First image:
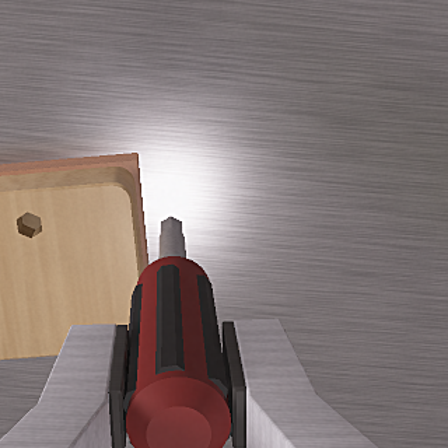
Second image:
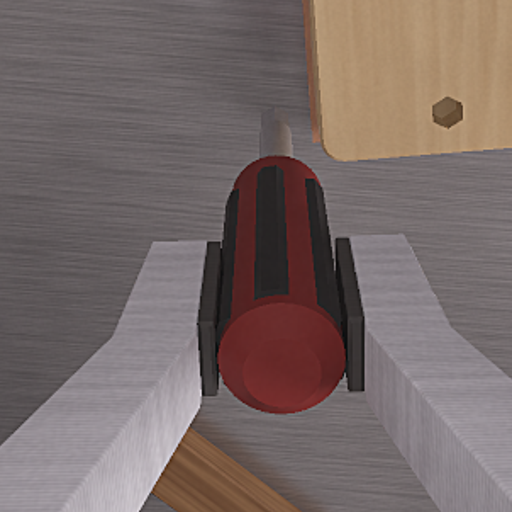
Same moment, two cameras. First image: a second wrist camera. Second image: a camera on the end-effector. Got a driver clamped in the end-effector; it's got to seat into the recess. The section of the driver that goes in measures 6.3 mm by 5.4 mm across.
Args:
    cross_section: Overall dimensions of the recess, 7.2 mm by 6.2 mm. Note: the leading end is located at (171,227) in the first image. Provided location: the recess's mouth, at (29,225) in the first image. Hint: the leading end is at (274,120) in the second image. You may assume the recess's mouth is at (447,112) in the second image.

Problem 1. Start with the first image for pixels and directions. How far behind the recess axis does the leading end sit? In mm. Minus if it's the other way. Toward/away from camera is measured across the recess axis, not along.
-9.3
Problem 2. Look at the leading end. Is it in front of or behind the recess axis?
in front
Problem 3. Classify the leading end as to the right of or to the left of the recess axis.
right
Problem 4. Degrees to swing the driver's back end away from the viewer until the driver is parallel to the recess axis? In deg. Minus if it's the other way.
0
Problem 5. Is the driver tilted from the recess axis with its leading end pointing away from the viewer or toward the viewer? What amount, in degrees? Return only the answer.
0 degrees
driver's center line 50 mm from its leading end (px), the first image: (174,305)
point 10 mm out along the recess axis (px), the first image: (23,237)
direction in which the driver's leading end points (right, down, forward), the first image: [0.01, -0.36, 0.93]
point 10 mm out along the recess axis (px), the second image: (456,127)
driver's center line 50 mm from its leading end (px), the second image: (277,215)
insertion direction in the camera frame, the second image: [0.01, -0.36, 0.93]
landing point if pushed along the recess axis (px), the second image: (274,115)
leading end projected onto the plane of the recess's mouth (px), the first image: (171,223)
